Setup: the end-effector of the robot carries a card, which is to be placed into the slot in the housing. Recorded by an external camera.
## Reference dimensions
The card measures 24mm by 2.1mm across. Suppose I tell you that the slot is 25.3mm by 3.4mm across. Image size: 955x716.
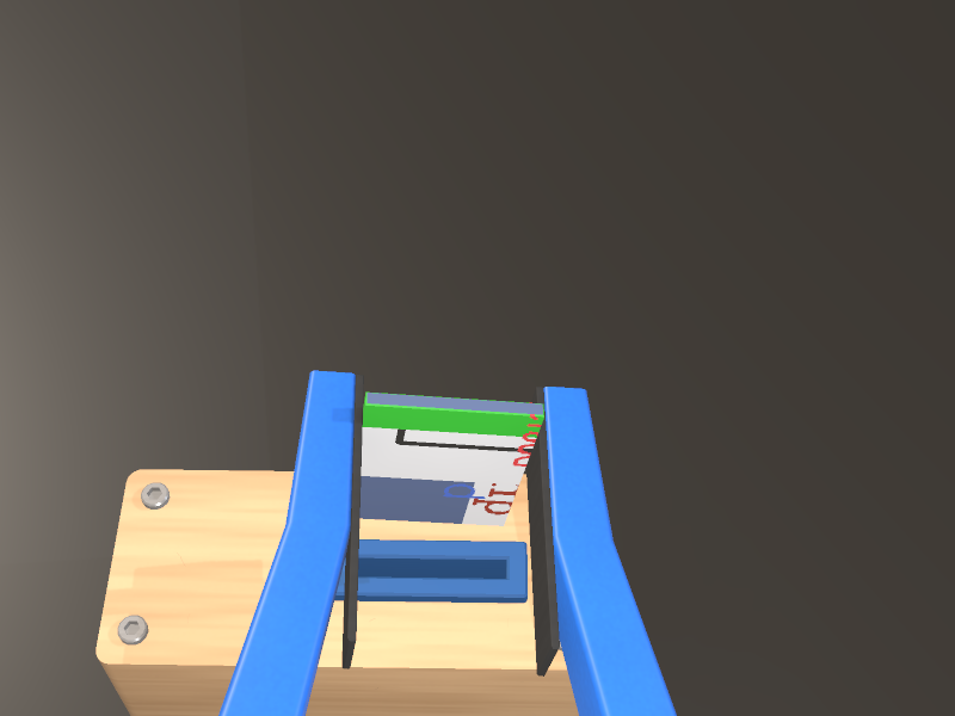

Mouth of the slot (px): (429, 567)
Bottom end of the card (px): (425, 516)
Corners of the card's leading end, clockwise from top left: (347, 506), (503, 514), (503, 526), (346, 518)
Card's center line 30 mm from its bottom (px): (453, 411)
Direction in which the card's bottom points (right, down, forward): [-0.16, 0.56, 0.81]
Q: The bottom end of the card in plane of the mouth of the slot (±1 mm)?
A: No
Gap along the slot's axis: 17 mm
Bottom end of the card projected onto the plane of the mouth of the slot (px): (428, 566)
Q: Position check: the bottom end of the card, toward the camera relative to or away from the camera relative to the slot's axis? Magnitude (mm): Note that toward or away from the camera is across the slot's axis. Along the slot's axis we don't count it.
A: 0 mm
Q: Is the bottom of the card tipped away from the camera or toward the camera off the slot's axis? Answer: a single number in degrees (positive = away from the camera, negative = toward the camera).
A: 0.6
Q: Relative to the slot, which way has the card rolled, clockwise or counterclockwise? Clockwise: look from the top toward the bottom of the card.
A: Counterclockwise
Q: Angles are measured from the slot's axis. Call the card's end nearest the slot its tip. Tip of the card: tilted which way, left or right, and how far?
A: 8.4° to the left
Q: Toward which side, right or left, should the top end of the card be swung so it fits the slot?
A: left
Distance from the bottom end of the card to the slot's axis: 0 mm
